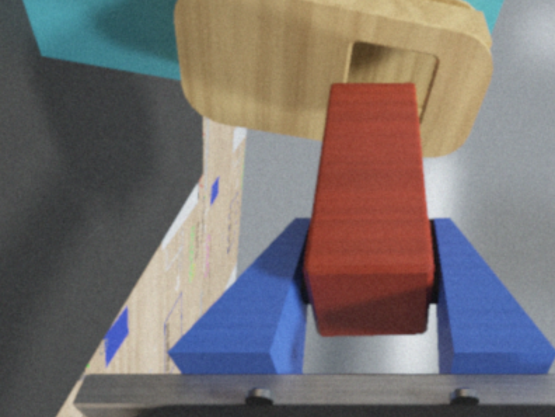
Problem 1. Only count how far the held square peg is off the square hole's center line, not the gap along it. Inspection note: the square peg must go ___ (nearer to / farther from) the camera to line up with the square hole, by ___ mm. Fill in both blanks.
Nearer to, 3.7 mm
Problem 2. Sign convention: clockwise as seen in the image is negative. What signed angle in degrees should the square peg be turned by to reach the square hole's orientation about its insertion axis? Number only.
-11.9
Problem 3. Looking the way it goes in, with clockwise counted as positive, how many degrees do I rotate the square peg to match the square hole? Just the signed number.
+11.9
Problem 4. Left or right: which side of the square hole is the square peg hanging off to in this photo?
left
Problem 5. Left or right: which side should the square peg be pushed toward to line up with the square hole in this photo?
right
